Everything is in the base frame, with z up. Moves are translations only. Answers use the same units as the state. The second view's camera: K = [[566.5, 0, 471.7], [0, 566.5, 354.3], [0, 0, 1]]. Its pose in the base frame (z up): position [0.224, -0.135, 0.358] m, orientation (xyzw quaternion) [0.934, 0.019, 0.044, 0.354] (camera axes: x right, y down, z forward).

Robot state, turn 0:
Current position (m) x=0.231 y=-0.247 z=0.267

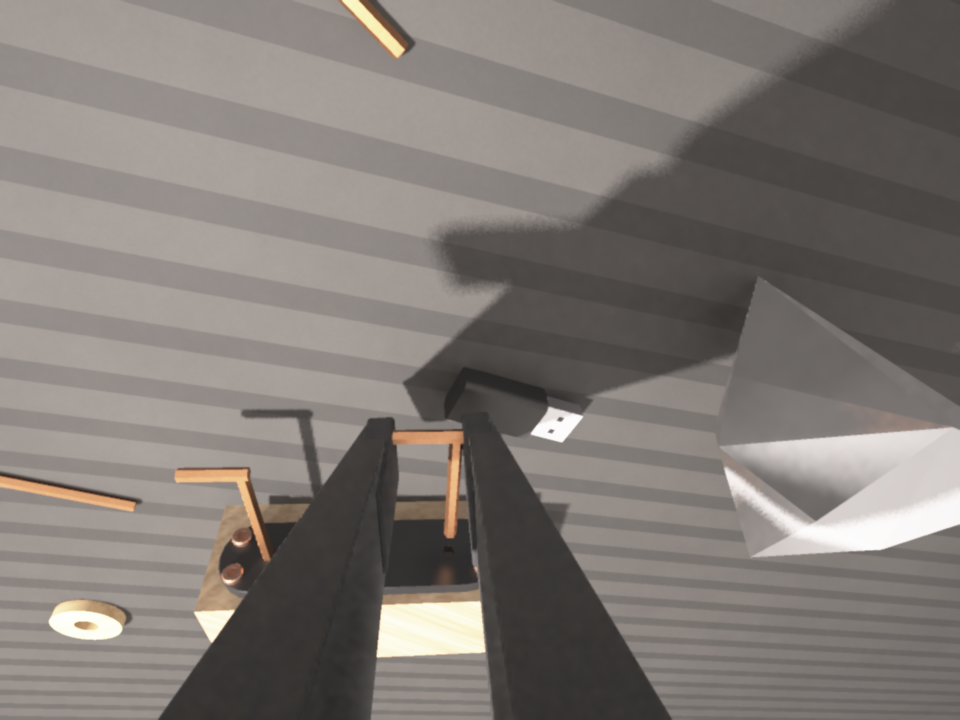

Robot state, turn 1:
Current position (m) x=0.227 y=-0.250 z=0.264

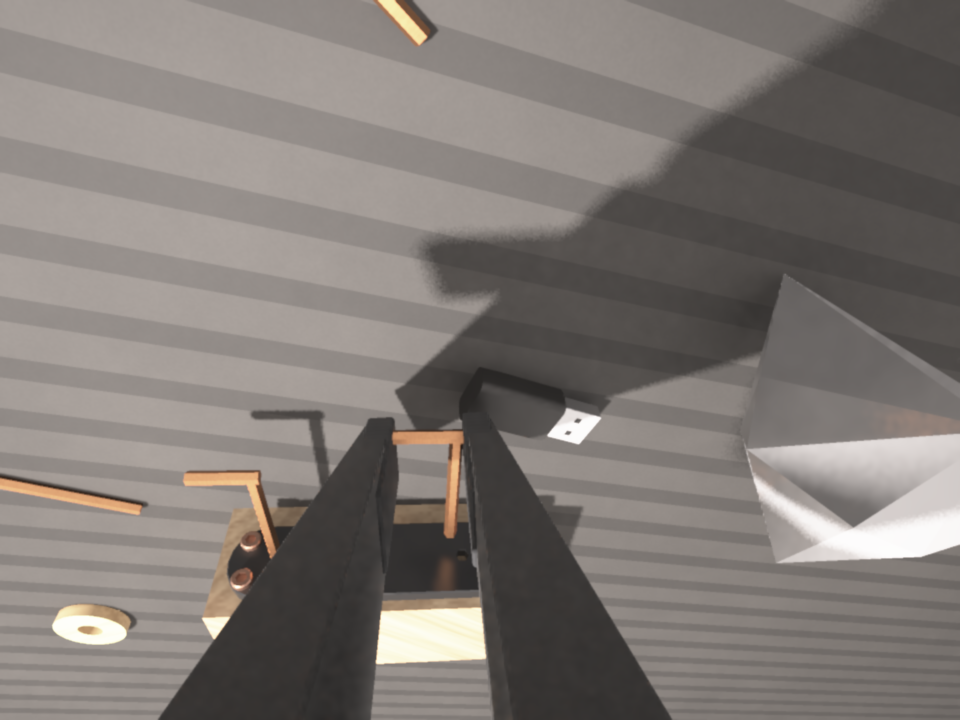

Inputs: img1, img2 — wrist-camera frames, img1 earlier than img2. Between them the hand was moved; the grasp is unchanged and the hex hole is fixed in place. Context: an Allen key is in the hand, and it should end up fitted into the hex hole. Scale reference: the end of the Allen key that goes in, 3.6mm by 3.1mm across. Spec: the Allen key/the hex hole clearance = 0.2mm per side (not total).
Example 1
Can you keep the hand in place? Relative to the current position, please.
x=0.000 y=0.000 z=0.000
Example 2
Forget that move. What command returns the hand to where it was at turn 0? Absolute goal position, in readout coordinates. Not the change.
x=0.231 y=-0.247 z=0.267
